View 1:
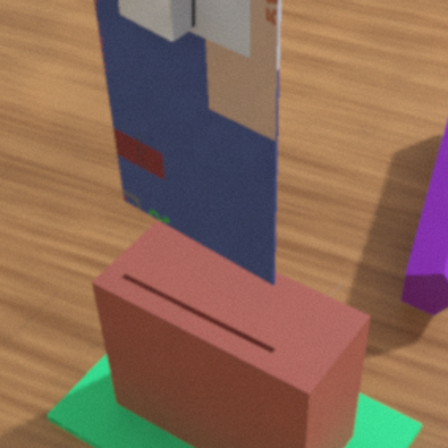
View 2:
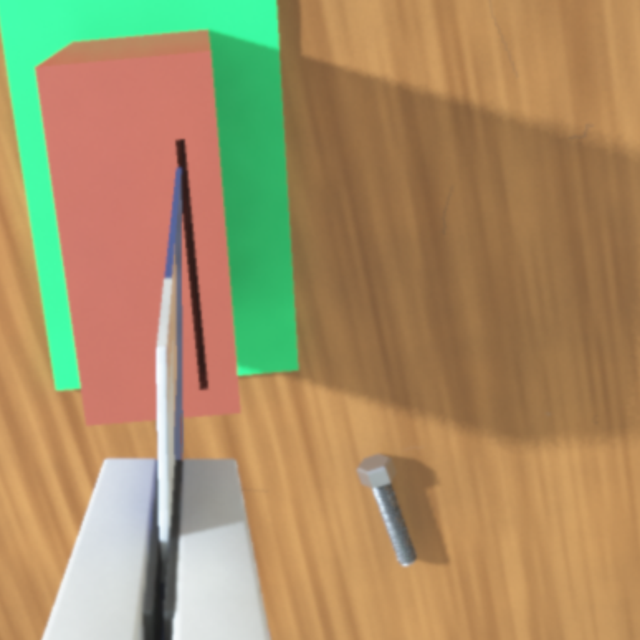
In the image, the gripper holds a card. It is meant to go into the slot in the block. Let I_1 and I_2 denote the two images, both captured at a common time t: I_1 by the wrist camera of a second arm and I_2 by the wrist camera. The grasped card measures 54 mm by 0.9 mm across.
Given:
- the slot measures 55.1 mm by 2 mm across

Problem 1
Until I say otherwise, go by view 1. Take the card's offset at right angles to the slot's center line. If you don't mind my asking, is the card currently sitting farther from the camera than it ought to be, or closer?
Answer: farther
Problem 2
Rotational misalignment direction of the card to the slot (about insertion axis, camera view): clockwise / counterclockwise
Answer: clockwise
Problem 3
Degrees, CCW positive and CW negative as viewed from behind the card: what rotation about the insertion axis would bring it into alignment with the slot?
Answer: 5°
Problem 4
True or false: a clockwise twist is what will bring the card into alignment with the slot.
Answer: False
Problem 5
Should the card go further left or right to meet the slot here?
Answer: left
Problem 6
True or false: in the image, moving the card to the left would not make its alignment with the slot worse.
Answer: True
